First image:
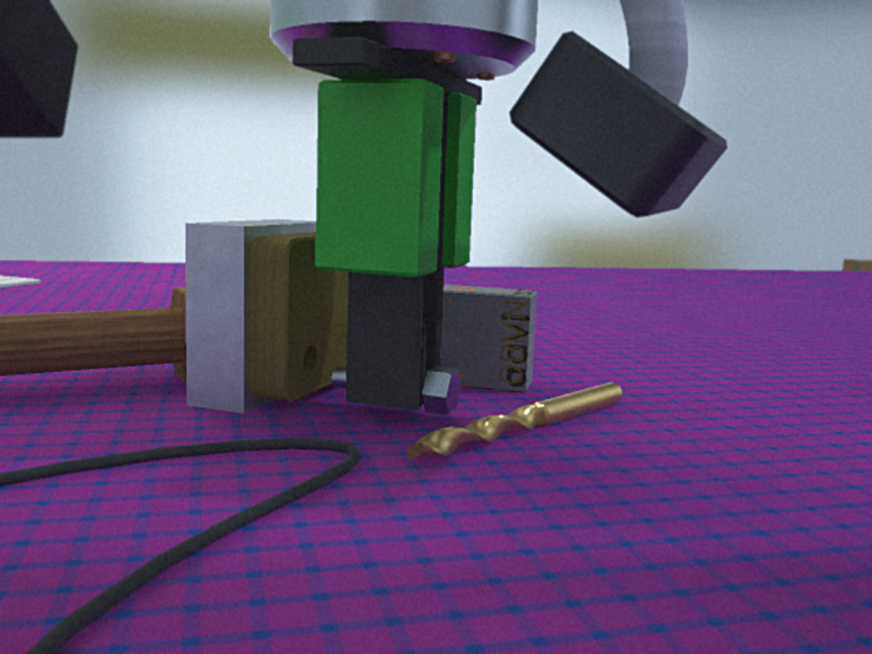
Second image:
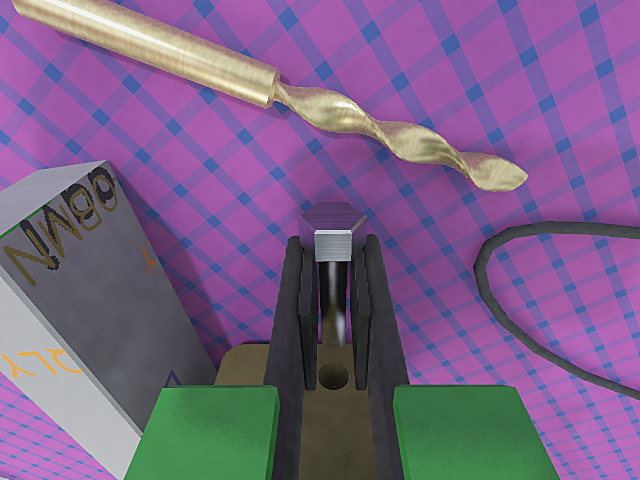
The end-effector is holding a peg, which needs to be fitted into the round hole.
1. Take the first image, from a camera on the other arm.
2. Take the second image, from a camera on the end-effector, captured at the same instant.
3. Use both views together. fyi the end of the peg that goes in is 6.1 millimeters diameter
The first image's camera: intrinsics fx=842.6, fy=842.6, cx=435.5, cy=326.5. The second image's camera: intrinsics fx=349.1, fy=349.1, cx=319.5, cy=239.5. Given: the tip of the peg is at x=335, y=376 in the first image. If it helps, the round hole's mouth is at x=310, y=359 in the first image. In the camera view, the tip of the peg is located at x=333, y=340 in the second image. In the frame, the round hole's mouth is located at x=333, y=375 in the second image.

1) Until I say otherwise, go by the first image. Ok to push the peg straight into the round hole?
Not yet. Move the peg 4.1 mm up in the image and 0.9 mm closer to the camera. Then slide it straight in.
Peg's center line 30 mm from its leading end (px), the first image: x=430, y=388
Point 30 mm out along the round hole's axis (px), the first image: x=404, y=370
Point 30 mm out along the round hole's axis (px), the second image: x=331, y=288
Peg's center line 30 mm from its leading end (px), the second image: x=332, y=244
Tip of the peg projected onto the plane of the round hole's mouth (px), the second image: x=333, y=361
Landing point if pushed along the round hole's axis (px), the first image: x=310, y=373
